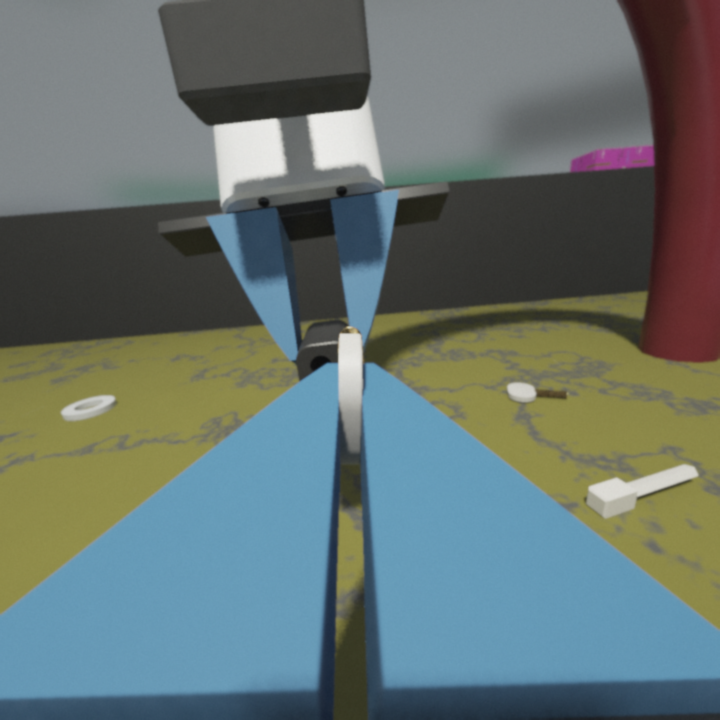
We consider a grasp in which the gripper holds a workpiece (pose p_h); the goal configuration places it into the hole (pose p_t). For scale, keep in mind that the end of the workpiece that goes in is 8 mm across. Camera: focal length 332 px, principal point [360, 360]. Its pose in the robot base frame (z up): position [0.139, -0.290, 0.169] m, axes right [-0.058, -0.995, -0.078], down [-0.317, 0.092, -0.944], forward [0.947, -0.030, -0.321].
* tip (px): [350, 336]
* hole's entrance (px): [321, 365]
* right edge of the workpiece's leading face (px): [361, 337]
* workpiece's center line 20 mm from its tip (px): [350, 364]
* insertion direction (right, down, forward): [-0.06, -0.32, 0.95]
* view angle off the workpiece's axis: 24°
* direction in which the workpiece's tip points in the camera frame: [-0.03, -0.48, 0.88]
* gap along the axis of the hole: 12.9 mm
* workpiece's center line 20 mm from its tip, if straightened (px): [352, 353]
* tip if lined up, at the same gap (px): [319, 377]
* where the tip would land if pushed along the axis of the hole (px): [349, 328]
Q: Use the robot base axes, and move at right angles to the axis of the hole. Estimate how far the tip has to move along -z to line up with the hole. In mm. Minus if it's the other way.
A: 14.1
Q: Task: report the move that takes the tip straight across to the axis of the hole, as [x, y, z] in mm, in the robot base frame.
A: [0.0, 12.5, -14.1]
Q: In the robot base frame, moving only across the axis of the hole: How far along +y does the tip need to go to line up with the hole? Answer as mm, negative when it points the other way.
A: 12.5
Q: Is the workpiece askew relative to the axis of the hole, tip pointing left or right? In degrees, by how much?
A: 1° right
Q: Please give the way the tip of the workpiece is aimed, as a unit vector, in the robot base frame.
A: [0.98, -0.05, 0.17]
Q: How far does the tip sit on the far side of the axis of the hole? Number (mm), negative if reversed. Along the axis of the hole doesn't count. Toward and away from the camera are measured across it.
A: -15.8
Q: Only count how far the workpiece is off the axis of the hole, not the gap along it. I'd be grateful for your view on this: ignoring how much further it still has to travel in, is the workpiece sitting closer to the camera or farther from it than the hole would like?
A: closer
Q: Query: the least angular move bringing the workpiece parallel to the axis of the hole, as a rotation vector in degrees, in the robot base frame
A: [0, 10, 3]
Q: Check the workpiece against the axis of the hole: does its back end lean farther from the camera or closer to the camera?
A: farther
